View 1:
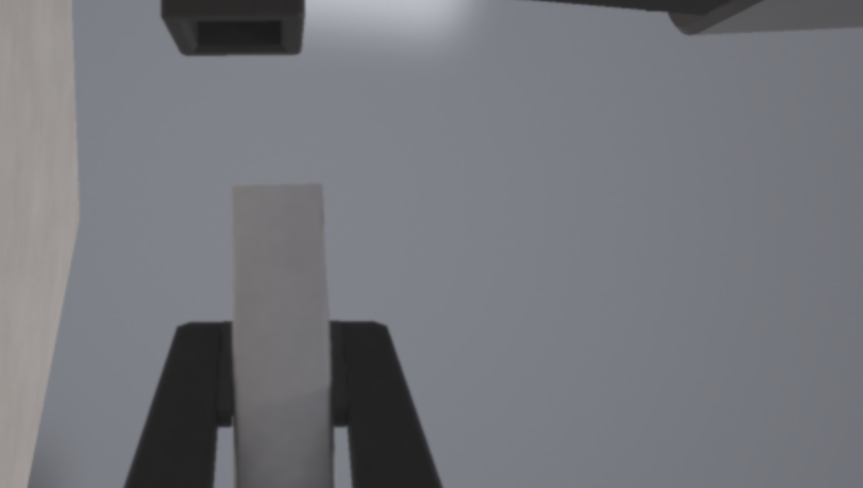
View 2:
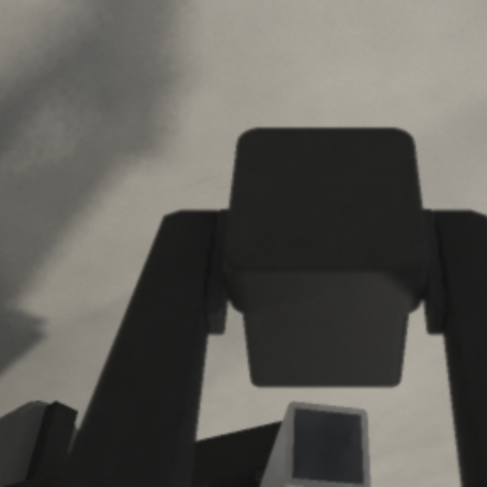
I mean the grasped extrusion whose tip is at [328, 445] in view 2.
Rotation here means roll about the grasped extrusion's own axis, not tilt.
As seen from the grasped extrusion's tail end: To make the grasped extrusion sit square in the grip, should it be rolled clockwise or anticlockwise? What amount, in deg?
0.1 degrees clockwise
